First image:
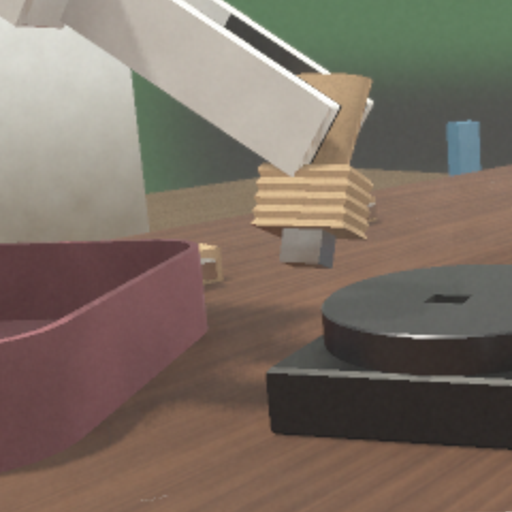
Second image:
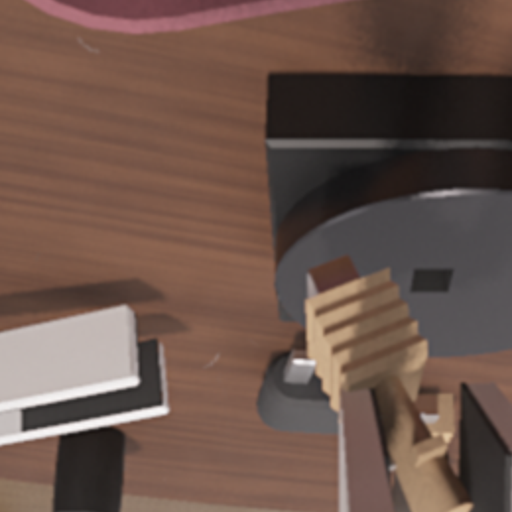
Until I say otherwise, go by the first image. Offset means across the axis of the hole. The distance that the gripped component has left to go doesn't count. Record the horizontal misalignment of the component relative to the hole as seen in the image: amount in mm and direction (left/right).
32.5 mm left

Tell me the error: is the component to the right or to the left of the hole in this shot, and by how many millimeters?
To the left, 32.5 millimeters

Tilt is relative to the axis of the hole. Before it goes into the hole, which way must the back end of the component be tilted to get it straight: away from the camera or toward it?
The back end must be tilted 21° toward the camera.

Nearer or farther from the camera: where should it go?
farther

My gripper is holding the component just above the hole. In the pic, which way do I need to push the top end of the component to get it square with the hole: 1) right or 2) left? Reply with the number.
2

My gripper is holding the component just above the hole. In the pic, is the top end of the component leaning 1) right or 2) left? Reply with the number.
1
